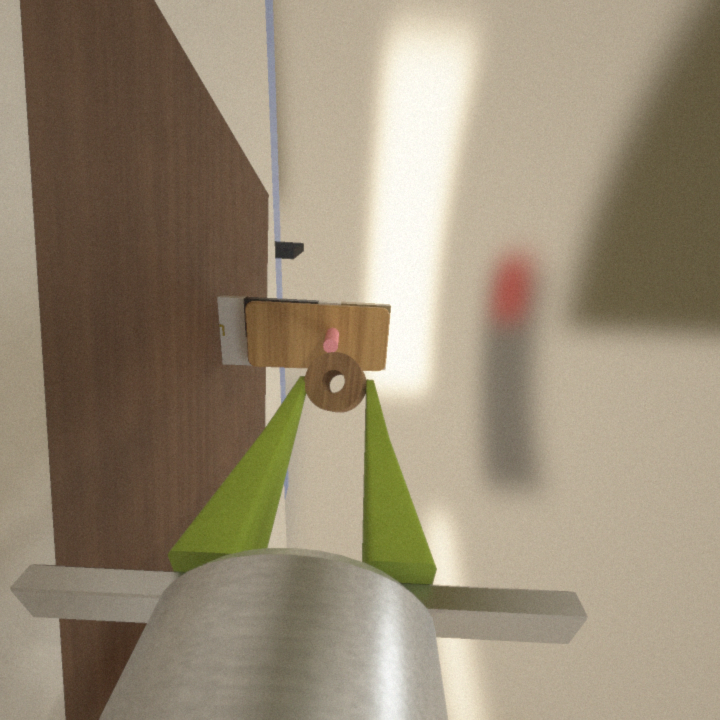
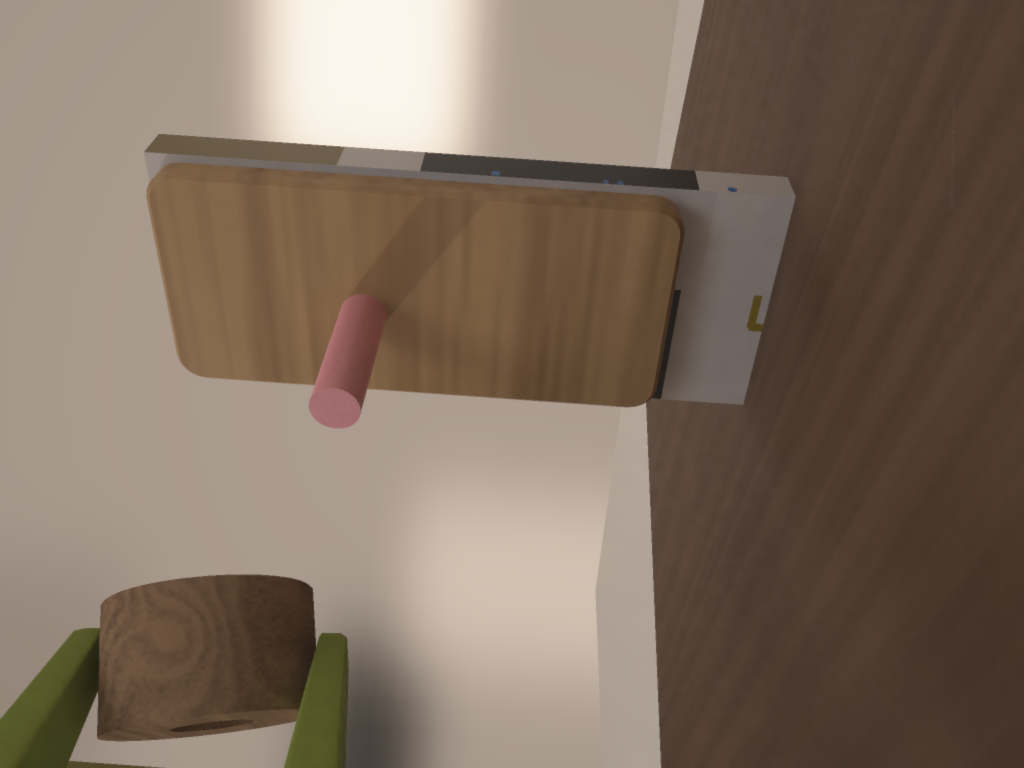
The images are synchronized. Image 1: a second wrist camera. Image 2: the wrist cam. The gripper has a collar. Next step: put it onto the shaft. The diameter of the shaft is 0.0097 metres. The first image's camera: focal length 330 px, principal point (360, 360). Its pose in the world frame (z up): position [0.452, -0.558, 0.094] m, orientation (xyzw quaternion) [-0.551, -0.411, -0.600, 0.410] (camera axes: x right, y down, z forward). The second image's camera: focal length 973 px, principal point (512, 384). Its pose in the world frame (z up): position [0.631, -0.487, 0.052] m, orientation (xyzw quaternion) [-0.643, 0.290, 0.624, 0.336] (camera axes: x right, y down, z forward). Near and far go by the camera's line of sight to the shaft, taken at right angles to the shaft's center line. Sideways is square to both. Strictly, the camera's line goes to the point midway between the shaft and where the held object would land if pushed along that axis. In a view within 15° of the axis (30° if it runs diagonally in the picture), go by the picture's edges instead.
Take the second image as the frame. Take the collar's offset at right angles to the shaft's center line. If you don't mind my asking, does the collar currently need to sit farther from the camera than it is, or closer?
farther
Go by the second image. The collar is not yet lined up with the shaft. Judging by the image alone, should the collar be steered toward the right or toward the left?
Toward the right
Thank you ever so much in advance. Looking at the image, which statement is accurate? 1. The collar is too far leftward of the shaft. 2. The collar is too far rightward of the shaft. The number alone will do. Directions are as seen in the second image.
1
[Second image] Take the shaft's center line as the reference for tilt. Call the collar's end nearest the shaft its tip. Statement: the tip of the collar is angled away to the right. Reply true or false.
false
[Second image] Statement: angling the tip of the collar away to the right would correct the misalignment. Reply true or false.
true
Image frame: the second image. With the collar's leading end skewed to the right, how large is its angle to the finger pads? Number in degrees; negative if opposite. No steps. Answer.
-8.4
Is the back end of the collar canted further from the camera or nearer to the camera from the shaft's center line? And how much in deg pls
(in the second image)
25.4° further
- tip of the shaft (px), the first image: (330, 346)
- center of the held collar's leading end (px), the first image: (340, 385)
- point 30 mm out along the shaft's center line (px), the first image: (328, 361)
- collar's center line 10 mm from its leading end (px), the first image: (336, 383)
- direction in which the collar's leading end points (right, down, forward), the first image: [0.14, 0.19, 0.97]
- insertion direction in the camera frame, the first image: [-0.04, -0.33, 0.94]
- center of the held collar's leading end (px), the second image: (210, 598)
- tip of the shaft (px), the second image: (334, 408)
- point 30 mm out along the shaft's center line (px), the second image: (299, 524)
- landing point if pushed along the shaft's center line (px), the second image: (291, 380)
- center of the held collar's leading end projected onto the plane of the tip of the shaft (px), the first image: (341, 355)
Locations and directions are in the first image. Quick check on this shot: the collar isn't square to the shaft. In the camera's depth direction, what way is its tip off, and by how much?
Away from the camera, 29.4°
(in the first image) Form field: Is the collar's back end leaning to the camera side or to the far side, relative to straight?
The back end leans 29.4° to the camera side.
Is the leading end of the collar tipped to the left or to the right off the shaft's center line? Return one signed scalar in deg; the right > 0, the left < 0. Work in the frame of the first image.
13.0
